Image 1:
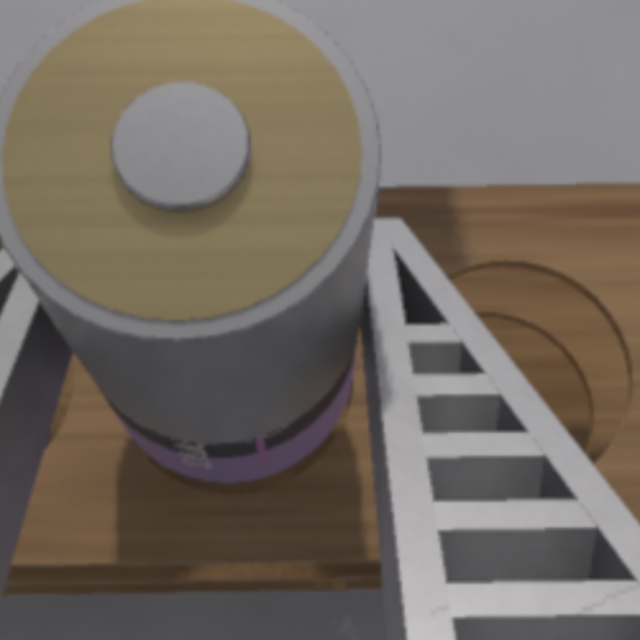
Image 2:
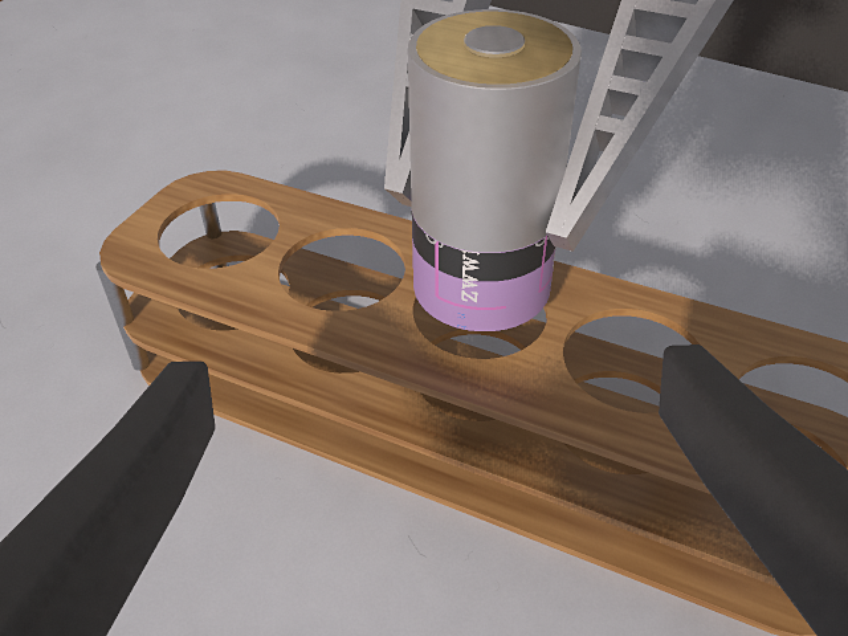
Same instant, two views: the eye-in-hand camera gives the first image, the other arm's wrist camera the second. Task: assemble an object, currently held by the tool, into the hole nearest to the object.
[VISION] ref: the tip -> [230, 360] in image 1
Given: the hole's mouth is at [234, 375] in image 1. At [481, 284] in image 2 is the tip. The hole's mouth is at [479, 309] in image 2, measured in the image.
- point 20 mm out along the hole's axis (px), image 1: [224, 331]
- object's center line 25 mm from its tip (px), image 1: [215, 296]
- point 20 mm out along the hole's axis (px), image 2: [483, 247]
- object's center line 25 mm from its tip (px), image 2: [486, 199]
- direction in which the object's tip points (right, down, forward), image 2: [0.01, 0.72, 0.70]
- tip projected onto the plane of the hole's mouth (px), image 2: [480, 309]
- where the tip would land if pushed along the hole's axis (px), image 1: [234, 377]
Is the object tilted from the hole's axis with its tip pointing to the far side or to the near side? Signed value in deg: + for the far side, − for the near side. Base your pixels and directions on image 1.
0
